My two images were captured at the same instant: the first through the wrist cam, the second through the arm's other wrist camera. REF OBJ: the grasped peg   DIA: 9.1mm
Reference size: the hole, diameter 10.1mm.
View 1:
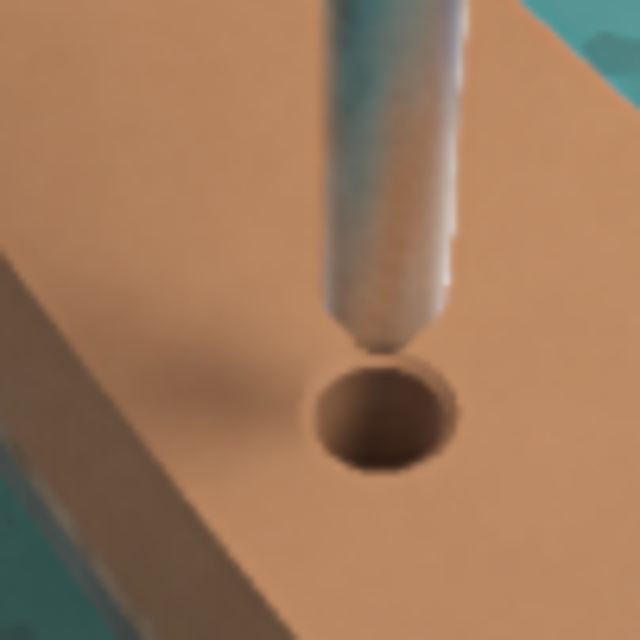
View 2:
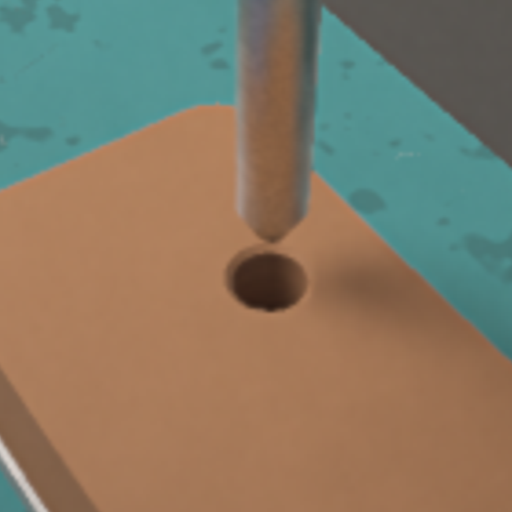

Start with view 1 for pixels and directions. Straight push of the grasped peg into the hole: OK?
Yes. It's lined up and straight, so slide it straight in.
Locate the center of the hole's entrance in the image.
(379, 411)
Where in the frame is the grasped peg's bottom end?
(381, 334)
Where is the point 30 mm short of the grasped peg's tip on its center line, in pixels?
(391, 47)
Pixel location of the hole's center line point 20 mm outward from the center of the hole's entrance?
(384, 246)
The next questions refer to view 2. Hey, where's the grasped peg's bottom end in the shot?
(271, 230)
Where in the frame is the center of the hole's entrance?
(270, 277)
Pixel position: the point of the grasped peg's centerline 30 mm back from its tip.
(277, 58)
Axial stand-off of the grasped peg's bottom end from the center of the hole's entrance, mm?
10 mm
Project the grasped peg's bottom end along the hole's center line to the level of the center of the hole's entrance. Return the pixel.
(270, 277)
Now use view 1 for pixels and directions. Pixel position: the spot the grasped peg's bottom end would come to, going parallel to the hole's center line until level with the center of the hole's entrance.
(379, 411)
